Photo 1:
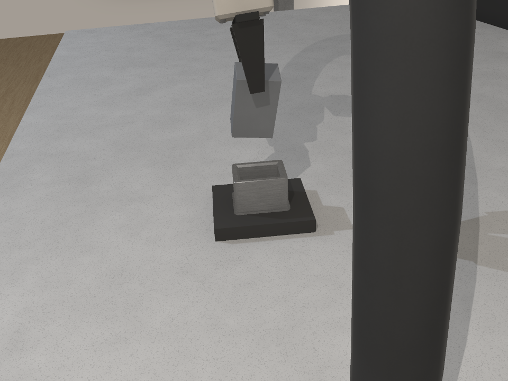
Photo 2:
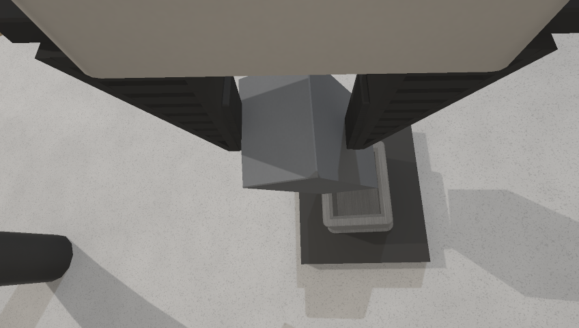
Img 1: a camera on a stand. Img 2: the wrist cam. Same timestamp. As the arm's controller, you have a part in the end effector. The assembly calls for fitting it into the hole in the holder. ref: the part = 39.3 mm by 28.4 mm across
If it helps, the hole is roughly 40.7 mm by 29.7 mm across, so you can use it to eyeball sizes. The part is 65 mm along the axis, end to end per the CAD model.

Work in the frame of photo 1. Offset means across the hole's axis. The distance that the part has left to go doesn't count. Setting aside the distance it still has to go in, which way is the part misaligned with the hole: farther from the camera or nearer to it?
Nearer
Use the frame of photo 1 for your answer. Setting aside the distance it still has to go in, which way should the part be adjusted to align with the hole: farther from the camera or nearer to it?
Farther
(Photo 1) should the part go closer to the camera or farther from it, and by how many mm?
farther from the camera, 1.1 mm
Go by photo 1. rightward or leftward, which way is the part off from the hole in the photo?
leftward
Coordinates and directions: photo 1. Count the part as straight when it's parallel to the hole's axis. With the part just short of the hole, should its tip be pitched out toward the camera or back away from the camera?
Out toward the camera
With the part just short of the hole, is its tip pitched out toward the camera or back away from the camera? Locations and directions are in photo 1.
Back away from the camera
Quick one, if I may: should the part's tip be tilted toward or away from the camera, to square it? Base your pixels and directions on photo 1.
Toward
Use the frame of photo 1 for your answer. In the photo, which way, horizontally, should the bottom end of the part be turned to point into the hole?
Right
